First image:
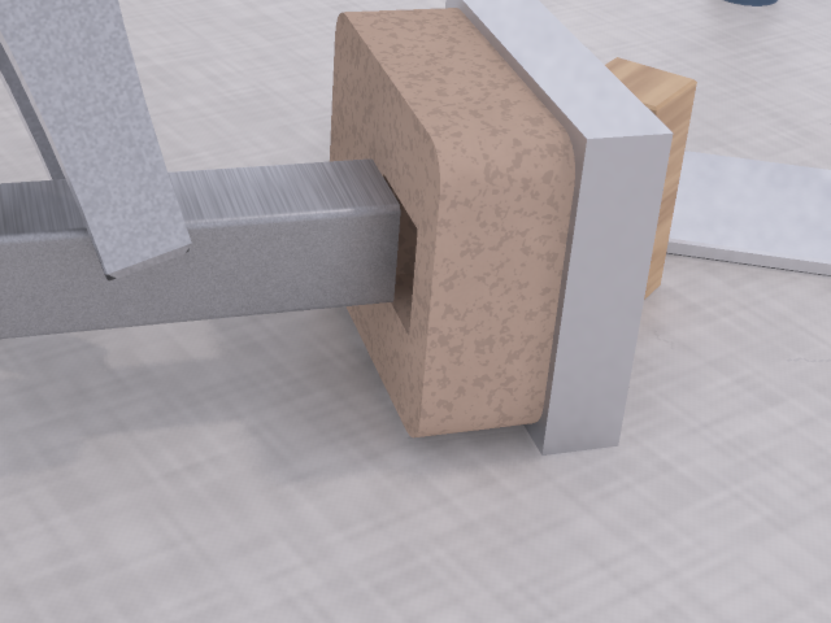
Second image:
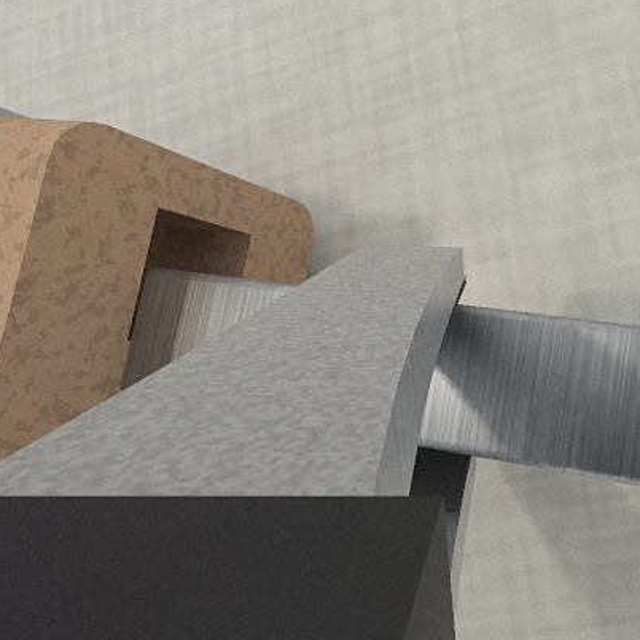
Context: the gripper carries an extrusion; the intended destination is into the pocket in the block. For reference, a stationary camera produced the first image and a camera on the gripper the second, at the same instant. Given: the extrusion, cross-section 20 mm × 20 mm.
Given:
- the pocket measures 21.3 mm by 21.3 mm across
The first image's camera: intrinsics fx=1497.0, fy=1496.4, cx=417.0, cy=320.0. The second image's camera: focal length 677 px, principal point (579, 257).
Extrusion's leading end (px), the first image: (381, 229)
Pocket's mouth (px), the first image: (396, 254)
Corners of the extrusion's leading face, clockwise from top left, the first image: (370, 155), (400, 206), (393, 305), (364, 250)
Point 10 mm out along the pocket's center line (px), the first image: (341, 258)
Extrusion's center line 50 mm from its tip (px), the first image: (102, 252)
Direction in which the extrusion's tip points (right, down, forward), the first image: [0.96, -0.09, 0.28]
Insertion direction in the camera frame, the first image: [0.96, -0.09, 0.28]
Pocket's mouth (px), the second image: (195, 282)
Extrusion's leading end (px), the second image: (184, 333)
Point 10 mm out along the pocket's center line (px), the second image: (244, 288)
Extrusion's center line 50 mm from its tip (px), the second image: (453, 373)
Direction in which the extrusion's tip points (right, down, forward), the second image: [-0.96, -0.09, 0.25]
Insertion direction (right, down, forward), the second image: [-0.96, -0.09, 0.25]
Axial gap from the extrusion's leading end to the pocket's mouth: 0 mm
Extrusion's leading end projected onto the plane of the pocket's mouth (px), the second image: (183, 333)
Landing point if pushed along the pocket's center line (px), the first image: (382, 229)

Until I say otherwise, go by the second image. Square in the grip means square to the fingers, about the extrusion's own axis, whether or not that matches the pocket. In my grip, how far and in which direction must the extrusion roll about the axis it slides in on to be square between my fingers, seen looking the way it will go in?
30° counterclockwise

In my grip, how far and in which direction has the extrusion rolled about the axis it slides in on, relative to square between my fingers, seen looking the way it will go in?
30° clockwise

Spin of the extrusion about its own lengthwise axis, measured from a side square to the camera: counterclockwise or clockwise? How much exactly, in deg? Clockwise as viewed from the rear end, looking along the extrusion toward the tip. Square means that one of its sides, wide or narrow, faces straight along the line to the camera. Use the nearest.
Counterclockwise, 2°

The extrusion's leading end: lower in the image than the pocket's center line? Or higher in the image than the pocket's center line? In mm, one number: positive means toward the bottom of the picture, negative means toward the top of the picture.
9

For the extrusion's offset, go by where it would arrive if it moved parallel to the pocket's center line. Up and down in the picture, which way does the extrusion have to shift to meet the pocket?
Up

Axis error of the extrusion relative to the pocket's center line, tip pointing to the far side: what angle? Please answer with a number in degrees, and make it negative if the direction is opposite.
0

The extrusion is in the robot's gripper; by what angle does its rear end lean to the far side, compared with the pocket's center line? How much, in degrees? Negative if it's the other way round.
0
